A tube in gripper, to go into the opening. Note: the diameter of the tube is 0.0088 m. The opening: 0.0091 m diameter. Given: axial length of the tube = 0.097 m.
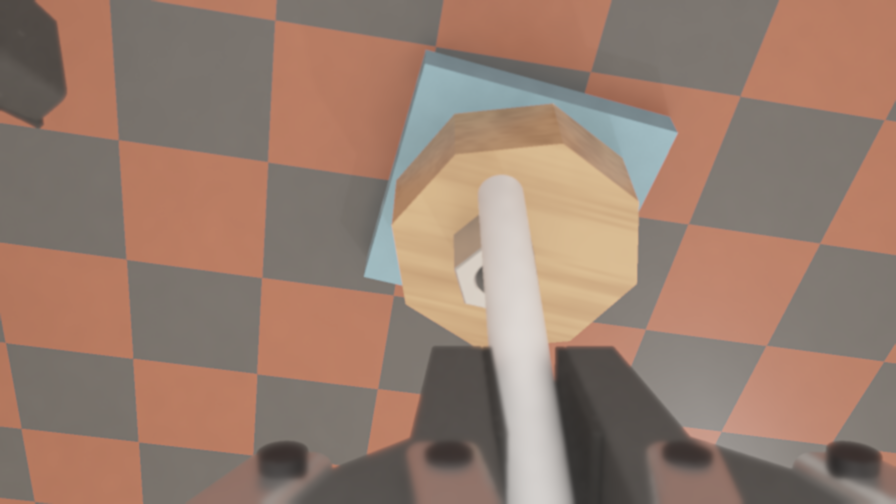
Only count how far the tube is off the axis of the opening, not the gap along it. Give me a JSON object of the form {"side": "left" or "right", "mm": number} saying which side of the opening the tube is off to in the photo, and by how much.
{"side": "right", "mm": 2}

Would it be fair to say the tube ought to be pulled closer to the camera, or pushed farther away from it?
pushed

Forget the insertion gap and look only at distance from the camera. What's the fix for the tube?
Move it away from the camera.
